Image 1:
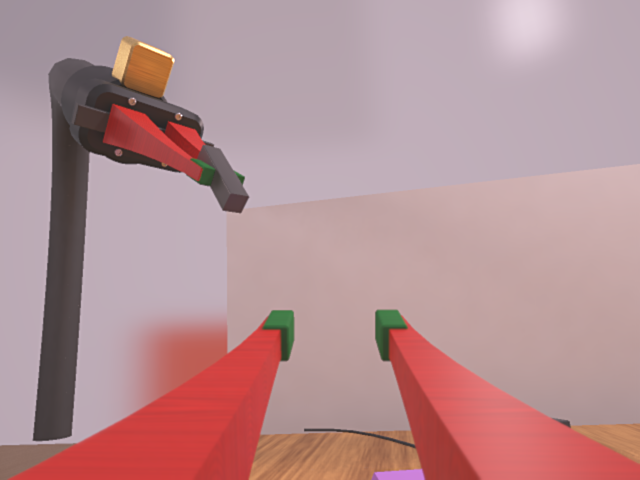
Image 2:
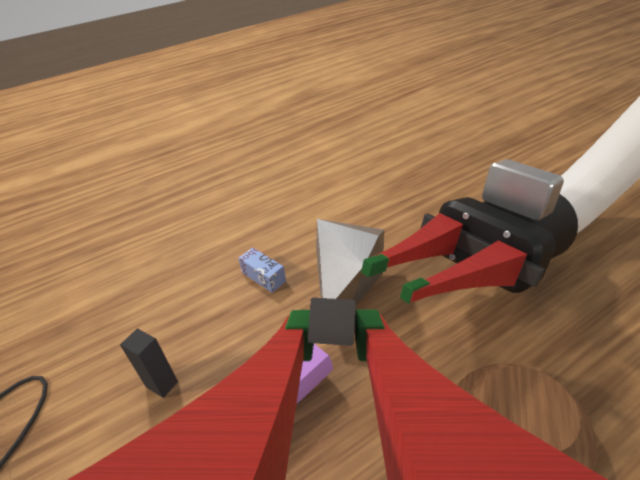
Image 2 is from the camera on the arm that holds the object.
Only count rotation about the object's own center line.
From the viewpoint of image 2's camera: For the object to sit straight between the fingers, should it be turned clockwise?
no

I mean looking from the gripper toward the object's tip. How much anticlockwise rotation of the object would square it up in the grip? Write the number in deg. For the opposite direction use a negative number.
4.0
